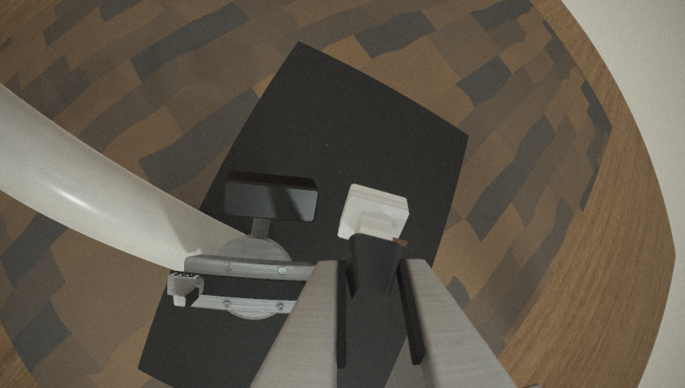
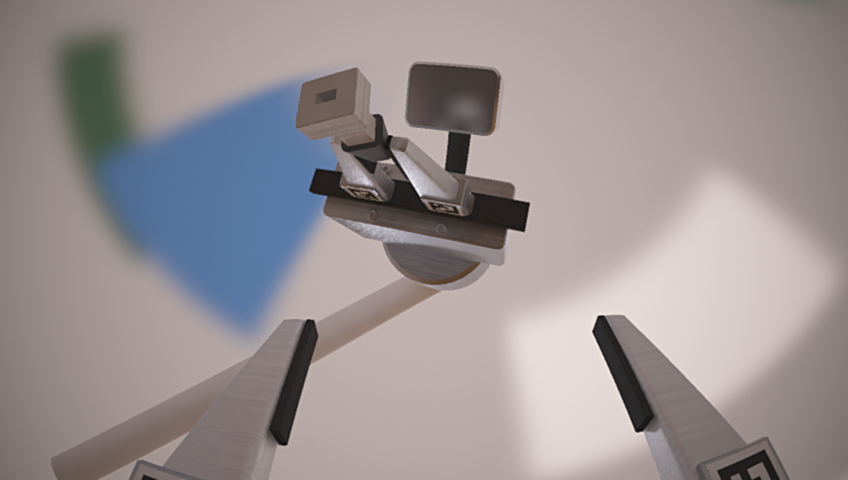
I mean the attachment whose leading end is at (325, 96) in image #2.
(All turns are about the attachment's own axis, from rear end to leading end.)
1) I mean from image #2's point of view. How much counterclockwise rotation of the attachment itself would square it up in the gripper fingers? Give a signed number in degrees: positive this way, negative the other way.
-15
